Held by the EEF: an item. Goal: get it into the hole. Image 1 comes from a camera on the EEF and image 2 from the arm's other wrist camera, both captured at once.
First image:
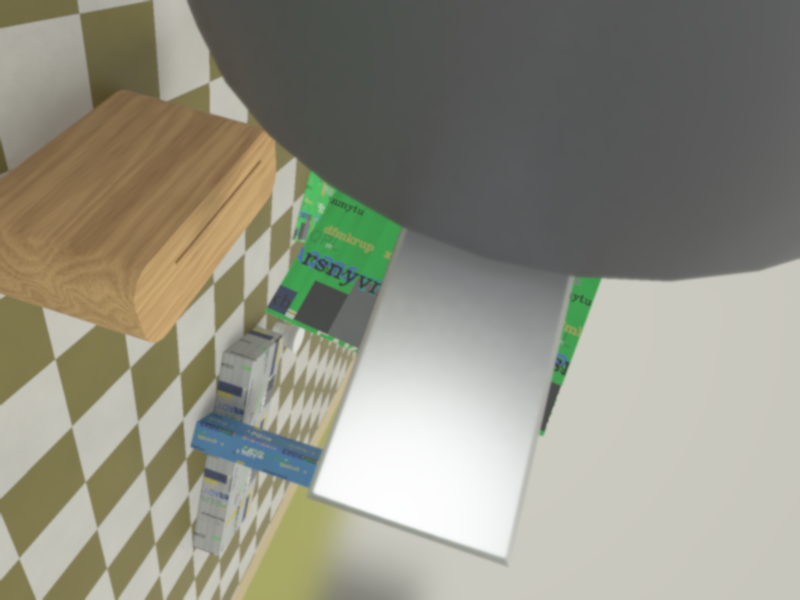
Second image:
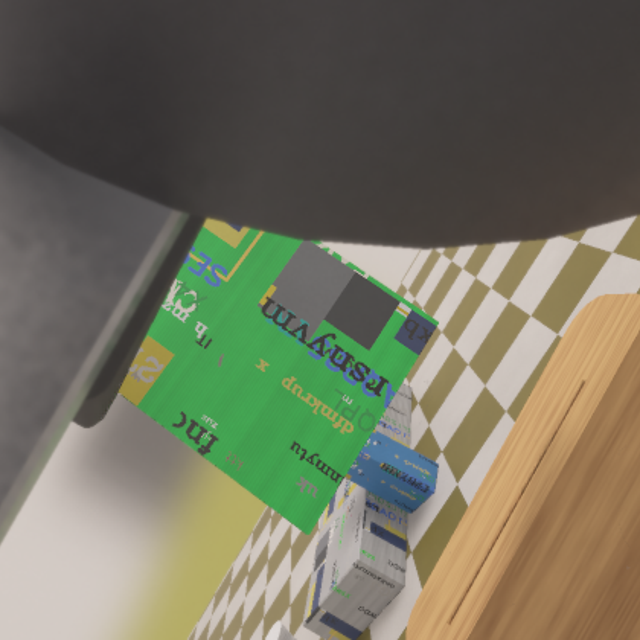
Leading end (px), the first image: (308, 237)
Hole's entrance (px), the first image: (222, 206)
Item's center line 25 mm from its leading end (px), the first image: (381, 267)
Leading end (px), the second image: (377, 424)
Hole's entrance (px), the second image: (515, 503)
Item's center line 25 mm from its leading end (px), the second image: (273, 350)
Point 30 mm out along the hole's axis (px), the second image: (372, 427)
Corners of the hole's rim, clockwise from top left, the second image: (579, 385), (582, 386), (451, 620), (449, 618)
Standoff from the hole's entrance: 2.92 cm
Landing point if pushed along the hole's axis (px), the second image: (515, 497)
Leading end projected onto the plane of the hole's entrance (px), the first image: (221, 211)

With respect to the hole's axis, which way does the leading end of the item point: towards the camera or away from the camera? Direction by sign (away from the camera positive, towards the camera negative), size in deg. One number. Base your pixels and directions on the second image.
0.0

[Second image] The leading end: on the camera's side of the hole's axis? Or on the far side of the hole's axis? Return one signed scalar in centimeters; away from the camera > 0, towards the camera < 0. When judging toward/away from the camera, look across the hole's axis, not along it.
0.12

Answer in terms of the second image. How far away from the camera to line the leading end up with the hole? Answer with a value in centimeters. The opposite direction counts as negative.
-0.12

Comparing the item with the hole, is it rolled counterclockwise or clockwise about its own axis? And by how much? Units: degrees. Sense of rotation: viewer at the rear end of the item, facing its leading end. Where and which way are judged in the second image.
21.1° counterclockwise
